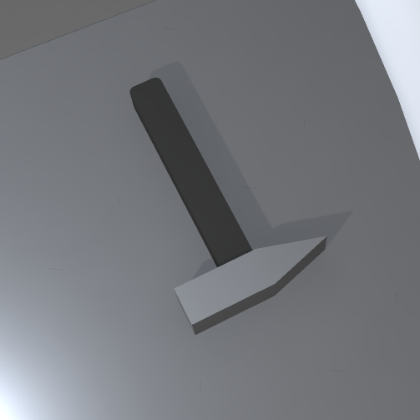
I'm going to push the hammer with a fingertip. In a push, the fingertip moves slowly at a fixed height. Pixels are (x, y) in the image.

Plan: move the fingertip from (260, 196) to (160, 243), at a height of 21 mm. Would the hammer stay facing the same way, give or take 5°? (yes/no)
no
